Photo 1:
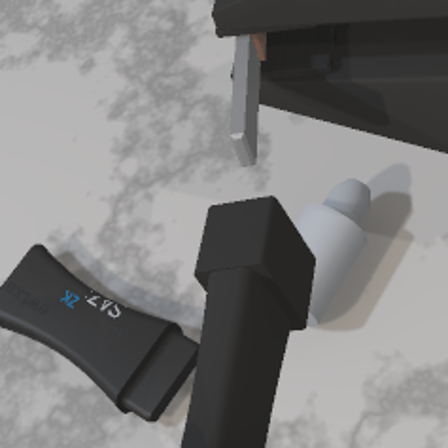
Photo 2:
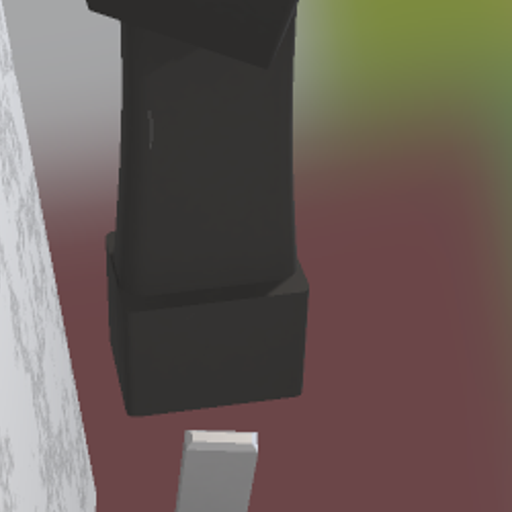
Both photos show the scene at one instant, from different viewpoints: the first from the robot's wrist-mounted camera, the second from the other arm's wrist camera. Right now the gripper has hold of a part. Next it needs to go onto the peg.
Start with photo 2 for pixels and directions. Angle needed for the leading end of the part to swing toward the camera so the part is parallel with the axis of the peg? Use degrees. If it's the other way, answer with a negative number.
-7

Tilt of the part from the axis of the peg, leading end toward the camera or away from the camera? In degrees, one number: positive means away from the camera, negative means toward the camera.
-7

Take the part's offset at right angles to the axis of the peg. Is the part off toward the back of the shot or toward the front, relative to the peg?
Toward the front

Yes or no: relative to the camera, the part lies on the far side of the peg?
No

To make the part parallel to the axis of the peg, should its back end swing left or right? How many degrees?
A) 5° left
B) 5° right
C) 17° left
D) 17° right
B

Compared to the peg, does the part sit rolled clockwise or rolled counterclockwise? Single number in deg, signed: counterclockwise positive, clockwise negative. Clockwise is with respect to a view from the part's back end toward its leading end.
9
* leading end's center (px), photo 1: (263, 232)
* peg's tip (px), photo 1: (242, 152)
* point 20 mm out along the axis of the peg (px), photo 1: (236, 265)
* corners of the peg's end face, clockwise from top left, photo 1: (233, 139), (241, 138), (251, 165), (244, 166)
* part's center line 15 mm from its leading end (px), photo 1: (245, 331)
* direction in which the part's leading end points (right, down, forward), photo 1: [0.24, -0.71, 0.66]
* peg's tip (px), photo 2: (222, 437)
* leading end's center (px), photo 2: (203, 366)
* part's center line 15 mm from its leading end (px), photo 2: (204, 213)
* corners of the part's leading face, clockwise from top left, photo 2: (108, 336), (272, 316), (304, 398), (127, 421)
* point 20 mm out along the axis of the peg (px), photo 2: (246, 280)
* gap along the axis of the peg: 12.5 mm
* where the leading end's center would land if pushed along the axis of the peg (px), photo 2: (191, 460)
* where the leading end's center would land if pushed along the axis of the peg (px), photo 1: (265, 164)

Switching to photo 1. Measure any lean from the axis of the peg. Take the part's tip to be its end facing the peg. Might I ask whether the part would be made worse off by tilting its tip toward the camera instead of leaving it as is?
Yes

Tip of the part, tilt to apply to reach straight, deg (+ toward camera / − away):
-6°
